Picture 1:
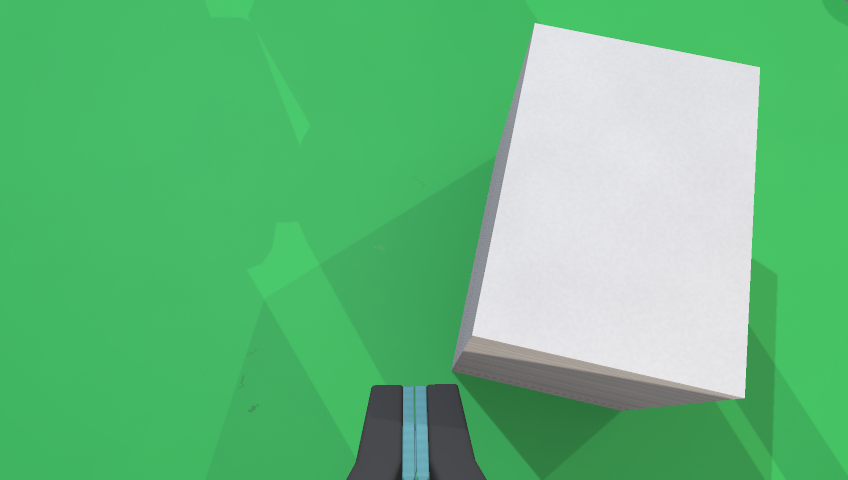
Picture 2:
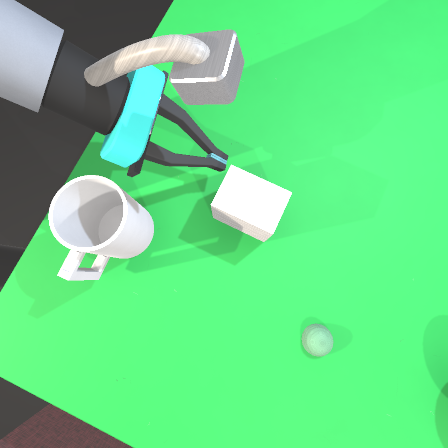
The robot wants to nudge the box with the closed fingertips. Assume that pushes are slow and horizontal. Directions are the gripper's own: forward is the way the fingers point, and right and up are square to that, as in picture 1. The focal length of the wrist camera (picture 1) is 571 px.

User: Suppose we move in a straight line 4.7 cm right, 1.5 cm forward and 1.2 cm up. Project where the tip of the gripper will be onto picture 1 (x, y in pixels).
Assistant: (619, 310)

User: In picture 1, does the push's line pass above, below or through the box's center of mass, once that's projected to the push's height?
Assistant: Below it

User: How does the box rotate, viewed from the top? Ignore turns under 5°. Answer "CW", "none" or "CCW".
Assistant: CCW
